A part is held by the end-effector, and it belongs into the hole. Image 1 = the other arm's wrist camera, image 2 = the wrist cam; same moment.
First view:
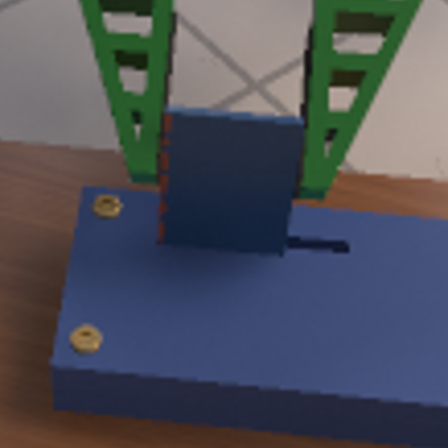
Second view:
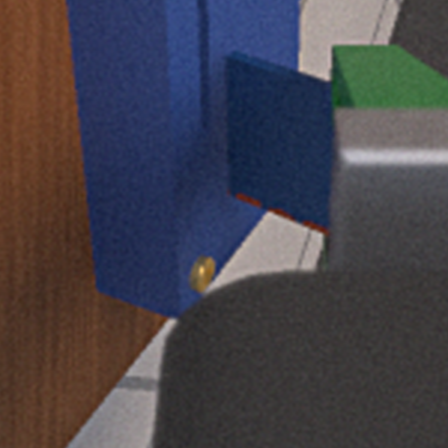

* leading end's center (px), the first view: x=220, y=247
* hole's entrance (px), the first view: x=285, y=241
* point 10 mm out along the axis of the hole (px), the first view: x=291, y=208
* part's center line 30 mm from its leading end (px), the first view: x=234, y=123
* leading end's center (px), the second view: x=230, y=125
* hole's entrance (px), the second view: x=204, y=61
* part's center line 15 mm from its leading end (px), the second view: x=319, y=157
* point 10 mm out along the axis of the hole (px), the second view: x=270, y=77
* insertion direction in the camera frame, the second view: [-0.89, -0.23, 0.38]
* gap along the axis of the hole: 2 mm
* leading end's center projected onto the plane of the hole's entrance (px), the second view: x=220, y=122
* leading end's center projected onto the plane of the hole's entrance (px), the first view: x=219, y=252

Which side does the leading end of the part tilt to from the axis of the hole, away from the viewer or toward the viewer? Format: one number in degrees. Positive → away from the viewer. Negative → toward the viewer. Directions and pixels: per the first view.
-7

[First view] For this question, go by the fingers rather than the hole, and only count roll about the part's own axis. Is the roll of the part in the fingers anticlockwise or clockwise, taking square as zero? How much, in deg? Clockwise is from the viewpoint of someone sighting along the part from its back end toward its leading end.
0°

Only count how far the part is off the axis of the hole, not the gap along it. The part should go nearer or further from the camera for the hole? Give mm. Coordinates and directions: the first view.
Further, 5 mm.

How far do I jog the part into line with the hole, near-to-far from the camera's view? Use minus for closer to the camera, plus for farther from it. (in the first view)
+5 mm

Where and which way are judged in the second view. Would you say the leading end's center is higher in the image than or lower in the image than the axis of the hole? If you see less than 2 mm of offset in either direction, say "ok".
lower
